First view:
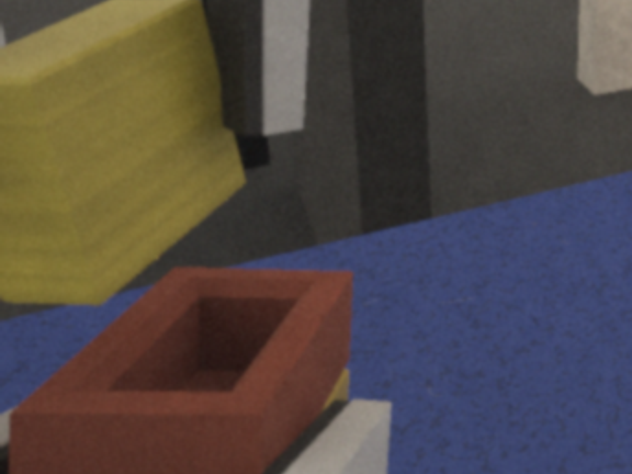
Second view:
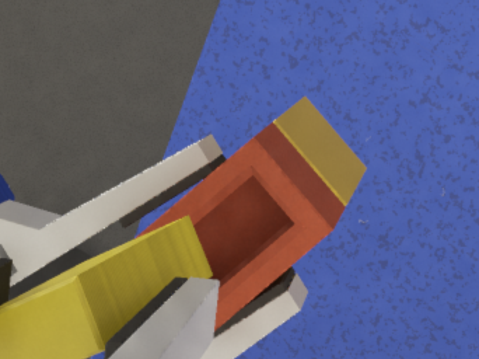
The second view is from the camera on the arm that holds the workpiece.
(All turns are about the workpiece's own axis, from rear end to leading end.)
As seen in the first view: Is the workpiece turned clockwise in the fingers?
No

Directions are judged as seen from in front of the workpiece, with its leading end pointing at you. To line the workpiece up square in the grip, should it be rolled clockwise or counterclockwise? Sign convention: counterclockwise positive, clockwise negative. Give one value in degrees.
+31.5
